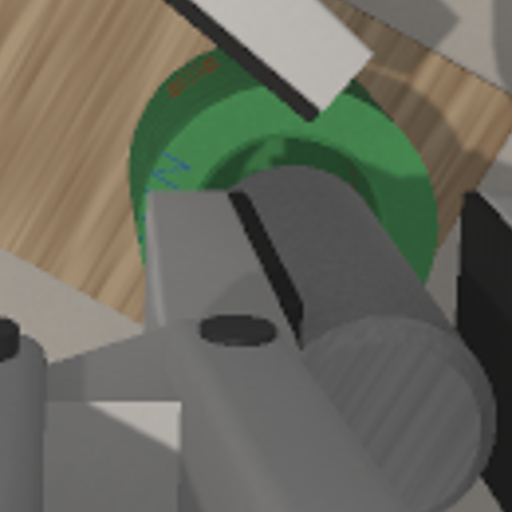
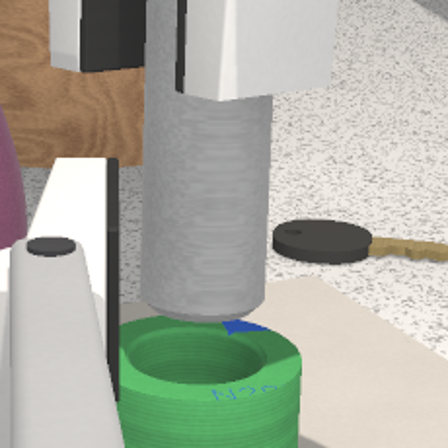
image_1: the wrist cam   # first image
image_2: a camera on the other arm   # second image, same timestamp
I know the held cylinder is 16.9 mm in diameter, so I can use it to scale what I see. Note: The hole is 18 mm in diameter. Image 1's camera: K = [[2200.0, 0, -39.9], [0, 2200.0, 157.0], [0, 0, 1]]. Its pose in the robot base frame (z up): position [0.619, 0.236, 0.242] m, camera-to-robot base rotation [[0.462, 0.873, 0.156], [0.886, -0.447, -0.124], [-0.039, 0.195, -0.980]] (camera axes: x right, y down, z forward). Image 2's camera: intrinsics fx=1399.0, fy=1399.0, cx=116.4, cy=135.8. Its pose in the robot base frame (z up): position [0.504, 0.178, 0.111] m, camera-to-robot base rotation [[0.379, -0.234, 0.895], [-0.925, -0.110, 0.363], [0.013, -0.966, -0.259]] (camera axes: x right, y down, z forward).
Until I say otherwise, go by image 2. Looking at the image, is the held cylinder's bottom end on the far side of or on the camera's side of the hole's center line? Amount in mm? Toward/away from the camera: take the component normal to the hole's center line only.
0.6 mm to the camera's side
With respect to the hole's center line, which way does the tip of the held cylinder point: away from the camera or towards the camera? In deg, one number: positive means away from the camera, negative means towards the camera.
-4
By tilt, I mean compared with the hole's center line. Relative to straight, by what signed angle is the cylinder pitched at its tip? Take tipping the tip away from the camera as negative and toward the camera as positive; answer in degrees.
+4°
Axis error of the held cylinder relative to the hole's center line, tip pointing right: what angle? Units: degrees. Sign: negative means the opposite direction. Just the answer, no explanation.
0
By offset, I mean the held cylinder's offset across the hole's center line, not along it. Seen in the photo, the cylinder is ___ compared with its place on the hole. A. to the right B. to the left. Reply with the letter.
A
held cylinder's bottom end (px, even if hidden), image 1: [287, 248]
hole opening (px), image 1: [288, 230]
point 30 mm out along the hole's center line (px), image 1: [326, 312]
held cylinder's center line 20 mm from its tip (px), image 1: [322, 314]
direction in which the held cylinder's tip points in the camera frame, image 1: [0.00, -0.24, 0.97]
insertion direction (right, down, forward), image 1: [0.04, -0.19, 0.98]
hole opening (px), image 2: [195, 354]
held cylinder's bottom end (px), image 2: [201, 305]
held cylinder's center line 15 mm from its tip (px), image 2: [205, 197]
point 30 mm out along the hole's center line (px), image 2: [202, 143]
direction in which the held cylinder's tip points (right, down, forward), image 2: [-0.02, 0.98, 0.20]
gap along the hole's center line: 7.4 mm
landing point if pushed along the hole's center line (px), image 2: [200, 356]
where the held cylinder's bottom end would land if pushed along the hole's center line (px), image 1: [278, 230]
